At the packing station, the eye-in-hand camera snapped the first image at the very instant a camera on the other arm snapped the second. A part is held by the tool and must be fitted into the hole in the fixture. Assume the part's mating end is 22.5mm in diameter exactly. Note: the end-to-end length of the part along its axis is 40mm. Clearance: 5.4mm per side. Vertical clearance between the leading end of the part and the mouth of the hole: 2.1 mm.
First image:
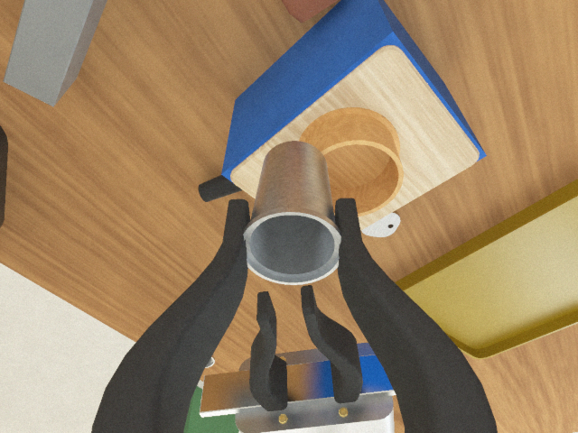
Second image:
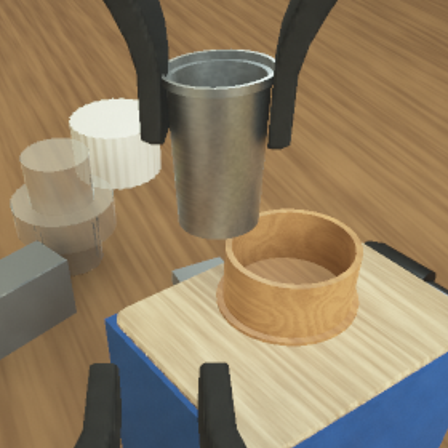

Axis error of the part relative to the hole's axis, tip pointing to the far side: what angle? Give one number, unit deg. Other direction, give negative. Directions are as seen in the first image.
4

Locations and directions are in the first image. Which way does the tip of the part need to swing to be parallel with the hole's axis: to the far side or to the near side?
Near side

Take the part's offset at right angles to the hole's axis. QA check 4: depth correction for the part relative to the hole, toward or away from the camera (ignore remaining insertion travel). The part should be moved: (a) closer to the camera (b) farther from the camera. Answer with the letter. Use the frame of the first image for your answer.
b

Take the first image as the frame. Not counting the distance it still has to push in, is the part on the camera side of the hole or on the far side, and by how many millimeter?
On the camera side, 10.7 mm.

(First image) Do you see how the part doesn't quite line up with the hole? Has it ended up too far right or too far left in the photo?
It's ended up too far left.

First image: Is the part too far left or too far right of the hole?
left
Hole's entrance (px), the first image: [352, 182]
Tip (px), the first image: [294, 168]
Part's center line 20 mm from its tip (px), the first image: [293, 205]
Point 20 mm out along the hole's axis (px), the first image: [359, 220]
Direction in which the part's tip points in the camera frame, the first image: [0.02, -0.65, 0.76]
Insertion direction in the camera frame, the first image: [-0.01, -0.70, 0.72]
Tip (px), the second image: [218, 218]
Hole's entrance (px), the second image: [293, 246]
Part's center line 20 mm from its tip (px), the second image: [218, 149]
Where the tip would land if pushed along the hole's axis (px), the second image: [218, 224]
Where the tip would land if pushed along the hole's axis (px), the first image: [294, 165]
